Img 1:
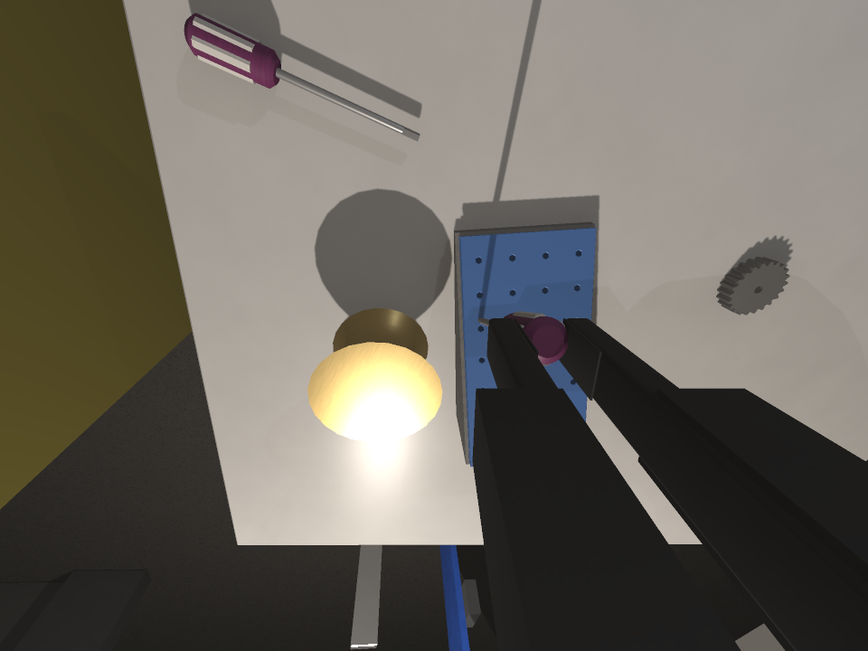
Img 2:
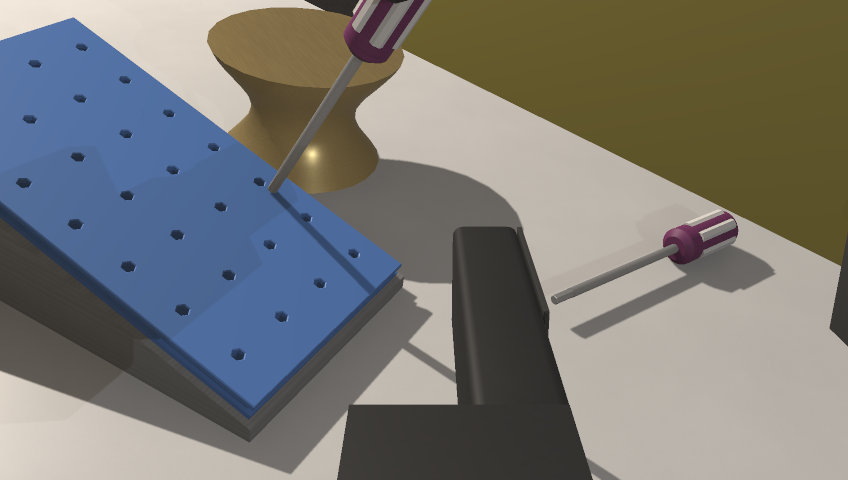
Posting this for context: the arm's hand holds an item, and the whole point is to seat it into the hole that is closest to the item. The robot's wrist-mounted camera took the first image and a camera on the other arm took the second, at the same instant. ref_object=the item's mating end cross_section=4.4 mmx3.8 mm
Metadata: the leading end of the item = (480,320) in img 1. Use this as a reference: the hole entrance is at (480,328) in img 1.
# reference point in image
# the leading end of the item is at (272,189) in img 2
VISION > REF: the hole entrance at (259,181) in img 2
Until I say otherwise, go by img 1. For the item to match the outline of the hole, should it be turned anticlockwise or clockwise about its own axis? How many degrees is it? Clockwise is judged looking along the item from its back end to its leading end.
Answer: Unclear from this view: probably between 3° clockwise and 26° anticlockwise. A closer look or another angle would help.
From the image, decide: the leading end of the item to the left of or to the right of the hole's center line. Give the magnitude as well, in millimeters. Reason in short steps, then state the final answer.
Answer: Leading end at (480,320), hole at (480,328)
Gap along the axis ≈ 0.5 mm
Pushed straight in, it lands at (480,320)
Its miss has a component of 0.8 px to the left
Scale that way ≈ 1.34 px/mm
Offset = 0.8 / 1.34 = 0.6 mm
Final answer: 0.6 mm left
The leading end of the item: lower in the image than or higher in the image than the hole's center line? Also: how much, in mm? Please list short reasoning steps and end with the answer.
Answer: Leading end at (480,320), hole at (480,328)
Gap along the axis ≈ 0.5 mm
Pushed straight in, it lands at (480,320)
Its miss has a component of 8.4 px toward the top of the picture
Scale that way ≈ 1.32 px/mm
Offset = 8.4 / 1.32 = 6.4 mm
Final answer: 6.4 mm higher
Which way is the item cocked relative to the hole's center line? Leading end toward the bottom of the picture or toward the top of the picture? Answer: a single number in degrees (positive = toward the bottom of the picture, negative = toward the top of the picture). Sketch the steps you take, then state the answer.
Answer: Leading end at (480,320)
50 mm back along its center line: (497,325)
If it were straight, that would be at (498,340)
The difference has a component of 13.9 px toward the top of the picture
At about 1.67 px/mm, that's 13.9 / 1.67 = 8.3 mm
Its back end leans asin(8.3 / 50) = 10° that way, so its leading end points toward the bottom of the picture
Final answer: 10
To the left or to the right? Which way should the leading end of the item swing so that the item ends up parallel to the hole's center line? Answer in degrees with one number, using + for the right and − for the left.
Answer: -1
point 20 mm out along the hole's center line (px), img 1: (487,336)
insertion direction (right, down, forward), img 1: [-0.08, -0.24, 0.97]
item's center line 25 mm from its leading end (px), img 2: (297,151)
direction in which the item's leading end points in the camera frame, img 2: [-0.51, 0.56, 0.66]
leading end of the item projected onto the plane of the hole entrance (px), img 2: (271,190)
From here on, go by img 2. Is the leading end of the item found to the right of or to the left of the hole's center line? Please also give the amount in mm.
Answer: 5.8 mm right
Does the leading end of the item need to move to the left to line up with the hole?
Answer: yes
